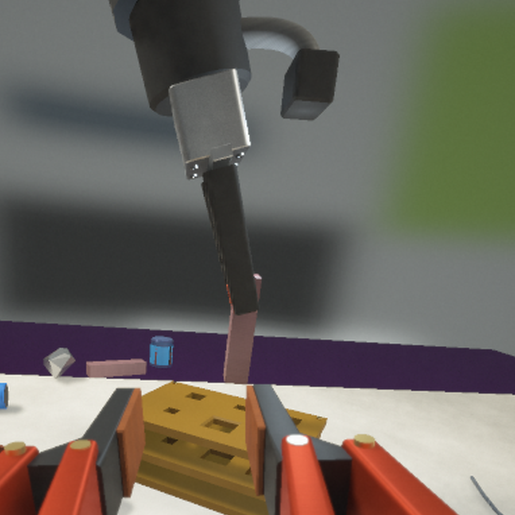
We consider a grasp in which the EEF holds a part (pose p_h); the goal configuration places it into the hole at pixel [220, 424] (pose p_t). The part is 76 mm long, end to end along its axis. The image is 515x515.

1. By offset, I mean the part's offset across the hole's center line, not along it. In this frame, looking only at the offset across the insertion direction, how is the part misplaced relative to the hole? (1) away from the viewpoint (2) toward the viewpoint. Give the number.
1

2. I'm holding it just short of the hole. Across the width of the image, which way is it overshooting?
To the right.

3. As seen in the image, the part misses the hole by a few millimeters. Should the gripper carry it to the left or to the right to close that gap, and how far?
To the left, 6.3 mm

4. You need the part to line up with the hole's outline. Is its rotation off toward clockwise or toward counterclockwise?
It's off toward counterclockwise.

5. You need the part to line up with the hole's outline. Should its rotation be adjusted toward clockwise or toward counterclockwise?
It should be adjusted toward clockwise.

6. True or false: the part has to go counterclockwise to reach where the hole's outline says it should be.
False.
